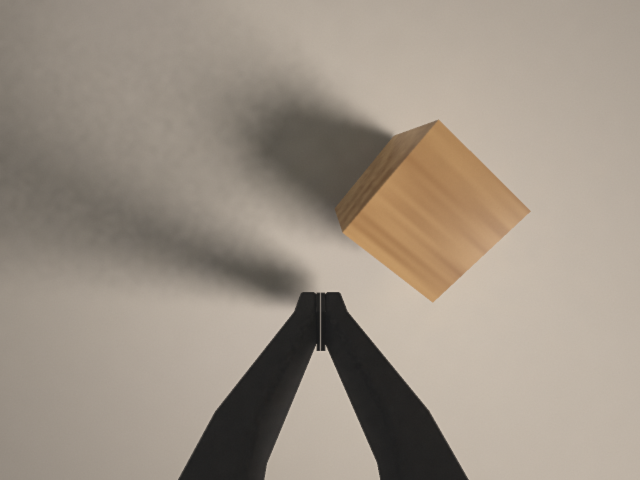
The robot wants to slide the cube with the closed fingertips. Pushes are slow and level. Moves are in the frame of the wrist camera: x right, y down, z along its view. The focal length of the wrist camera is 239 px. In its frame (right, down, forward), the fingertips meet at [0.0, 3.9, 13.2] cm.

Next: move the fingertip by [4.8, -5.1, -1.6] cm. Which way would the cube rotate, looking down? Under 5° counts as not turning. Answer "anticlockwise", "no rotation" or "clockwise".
anticlockwise

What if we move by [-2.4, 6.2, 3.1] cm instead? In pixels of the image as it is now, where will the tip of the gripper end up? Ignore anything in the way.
[285, 387]
